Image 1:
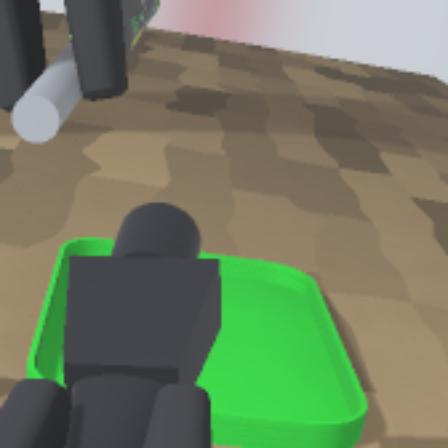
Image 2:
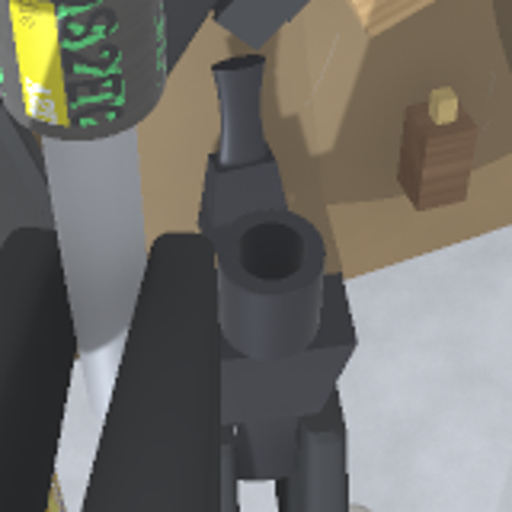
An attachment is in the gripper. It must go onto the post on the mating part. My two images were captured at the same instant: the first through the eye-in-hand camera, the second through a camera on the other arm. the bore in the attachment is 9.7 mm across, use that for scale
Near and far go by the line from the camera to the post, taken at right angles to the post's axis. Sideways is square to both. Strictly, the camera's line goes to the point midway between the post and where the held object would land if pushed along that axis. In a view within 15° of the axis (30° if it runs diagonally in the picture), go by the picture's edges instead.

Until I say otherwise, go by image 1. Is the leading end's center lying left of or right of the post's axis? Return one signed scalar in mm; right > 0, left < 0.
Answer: +29.9

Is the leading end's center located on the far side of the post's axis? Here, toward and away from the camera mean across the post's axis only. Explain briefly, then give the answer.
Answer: Image 1: leading end at (159, 239), post at (35, 119)
Image 2: leading end at (271, 250), post at (123, 396)
Let g be the gap along the axis, d the offset away from image 1's camera, and s the offset to the right in image 1
s ≈ 29.9 mm
In image 1 it looks 3.1 mm out along the axis: 0.41 g + 0.89 d - 0.18 s = 3.1
In image 2 it looks -17.4 mm out along the axis: 0.48 g - 0.79 d - 0.39 s = -17.4
Solving: g = 2.1 mm, d = 8.6 mm
Answer: Yes

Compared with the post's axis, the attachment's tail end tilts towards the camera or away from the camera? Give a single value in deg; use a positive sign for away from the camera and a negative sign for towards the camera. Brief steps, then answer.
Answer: If it were straight, the attachment would be seen about 27° from end-on
It's seen about 29° from end-on
Its tail end leans 29 - 27 = 2° away from the camera, so its leading end points towards the camera
Answer: +2

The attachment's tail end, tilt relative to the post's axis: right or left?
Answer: Right

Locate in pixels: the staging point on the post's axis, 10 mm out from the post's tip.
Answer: (20, 138)

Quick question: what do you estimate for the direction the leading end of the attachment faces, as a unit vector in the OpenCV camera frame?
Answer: [0.00, -0.38, 0.93]

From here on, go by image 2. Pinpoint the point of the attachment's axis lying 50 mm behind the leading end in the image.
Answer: (267, 405)

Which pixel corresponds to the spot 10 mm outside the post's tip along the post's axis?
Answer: (129, 431)

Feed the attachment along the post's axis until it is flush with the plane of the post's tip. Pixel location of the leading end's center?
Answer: (271, 242)

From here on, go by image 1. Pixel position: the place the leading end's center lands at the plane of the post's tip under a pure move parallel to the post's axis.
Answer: (161, 234)
